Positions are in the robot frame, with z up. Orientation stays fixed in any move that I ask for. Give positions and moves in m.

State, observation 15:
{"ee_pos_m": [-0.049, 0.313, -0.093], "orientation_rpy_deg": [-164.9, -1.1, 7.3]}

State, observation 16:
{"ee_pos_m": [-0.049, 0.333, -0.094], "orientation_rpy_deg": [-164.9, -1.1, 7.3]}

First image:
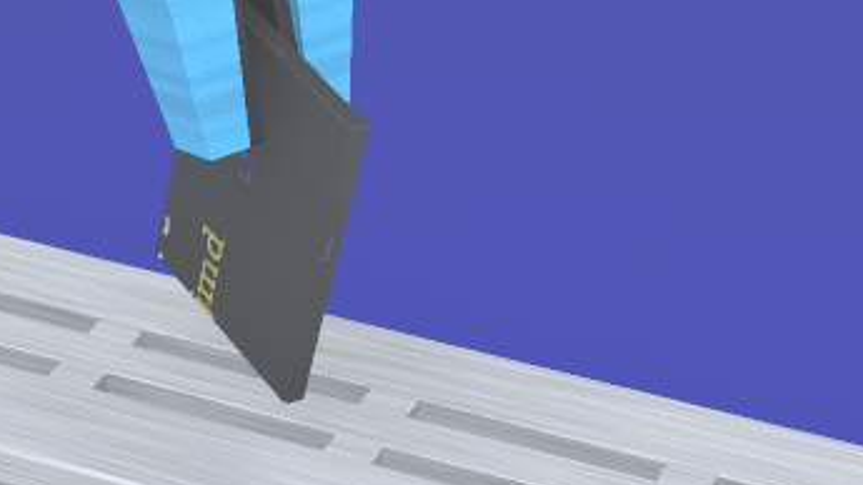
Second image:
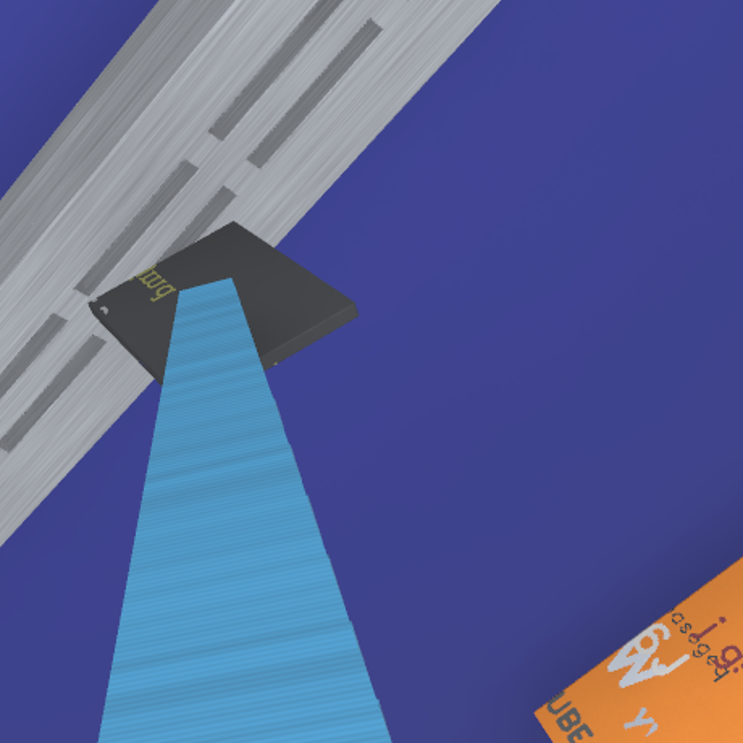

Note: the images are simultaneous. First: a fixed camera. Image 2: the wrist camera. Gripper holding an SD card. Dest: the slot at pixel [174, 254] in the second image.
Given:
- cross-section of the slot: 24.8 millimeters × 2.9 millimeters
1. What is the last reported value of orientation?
[-164.9, -1.1, 7.3]

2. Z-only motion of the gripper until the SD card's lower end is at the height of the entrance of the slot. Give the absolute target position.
[-0.049, 0.333, -0.101]
